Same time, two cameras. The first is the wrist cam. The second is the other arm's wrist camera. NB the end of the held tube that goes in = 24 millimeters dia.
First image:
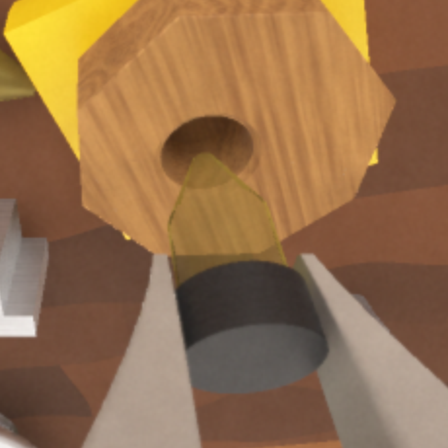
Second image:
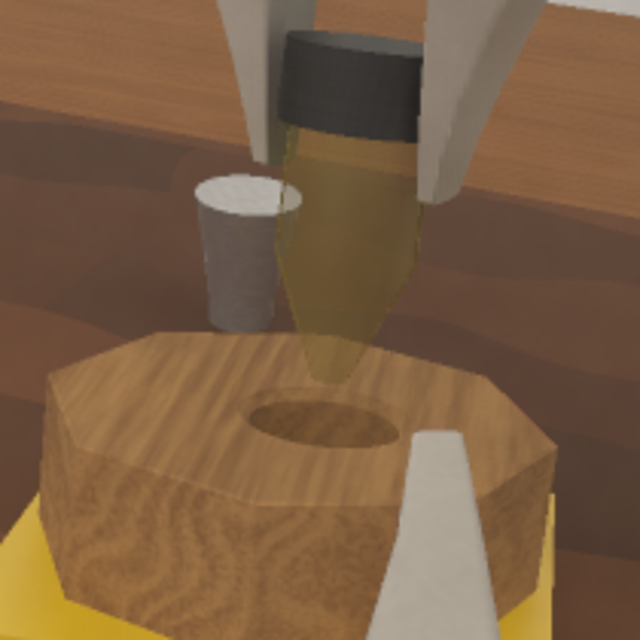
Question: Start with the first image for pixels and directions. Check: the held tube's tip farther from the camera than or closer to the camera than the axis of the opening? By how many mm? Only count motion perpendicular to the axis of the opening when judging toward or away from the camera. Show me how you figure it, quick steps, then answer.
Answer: The first image: tip at (203, 161), opening at (207, 158)
The second image: tip at (328, 379), opening at (324, 416)
Let g be the gap along the axis, d the offset away from the first image's camera, and s the offset to the right in the first image
s ≈ -1.3 mm
In the first image it looks 0.4 mm out along the axis: 0.65 g + 0.76 d = 0.4
In the second image it looks 6.3 mm out along the axis: 0.94 g + 0.33 d + 0.06 s = 6.3
Solving: g = 9.4 mm, d = -7.5 mm
=> 7.5 mm closer

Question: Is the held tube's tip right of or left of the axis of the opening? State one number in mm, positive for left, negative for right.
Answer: 1.3

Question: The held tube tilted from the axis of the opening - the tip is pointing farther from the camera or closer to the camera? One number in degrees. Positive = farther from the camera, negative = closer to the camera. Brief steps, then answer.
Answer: Tip at (203, 161)
50 mm back along its center line: (242, 327)
If it were straight, that would be at (244, 319)
The difference has a component of 8.2 px farther from the camera
At about 2.75 px/mm, that's 8.2 / 2.75 = 3.0 mm
Its back end leans asin(3.0 / 50) = 3° that way, so its tip points closer to the camera
=> -3

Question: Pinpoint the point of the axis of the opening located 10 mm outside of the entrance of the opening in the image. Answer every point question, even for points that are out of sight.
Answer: (213, 181)

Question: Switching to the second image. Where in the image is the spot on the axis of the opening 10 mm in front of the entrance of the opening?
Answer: (330, 362)

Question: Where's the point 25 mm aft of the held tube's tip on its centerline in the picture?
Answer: (347, 236)

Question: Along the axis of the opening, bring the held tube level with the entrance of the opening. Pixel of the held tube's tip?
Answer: (323, 431)

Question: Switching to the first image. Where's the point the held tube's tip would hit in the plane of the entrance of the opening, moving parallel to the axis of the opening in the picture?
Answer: (197, 139)
